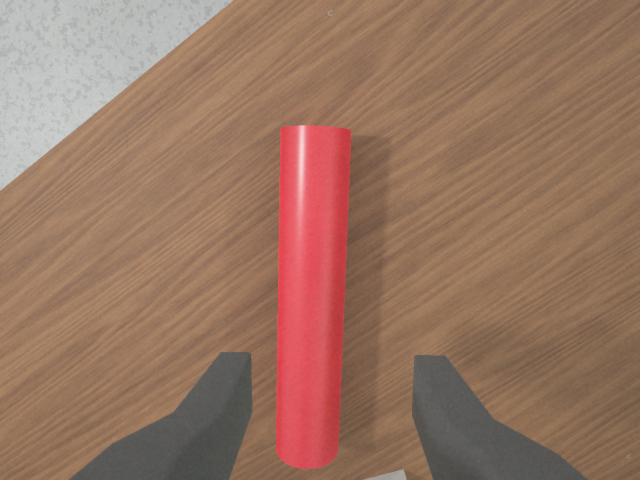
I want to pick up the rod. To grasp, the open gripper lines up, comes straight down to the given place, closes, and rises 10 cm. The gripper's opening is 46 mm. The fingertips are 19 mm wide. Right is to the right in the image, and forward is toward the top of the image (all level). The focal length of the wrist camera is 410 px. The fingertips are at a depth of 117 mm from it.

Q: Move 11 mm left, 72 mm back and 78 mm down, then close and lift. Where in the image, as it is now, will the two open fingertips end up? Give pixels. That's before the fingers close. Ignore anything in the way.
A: (263, 438) and (355, 440)

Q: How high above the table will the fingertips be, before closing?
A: 17 mm

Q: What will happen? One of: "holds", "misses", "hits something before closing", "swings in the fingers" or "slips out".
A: holds
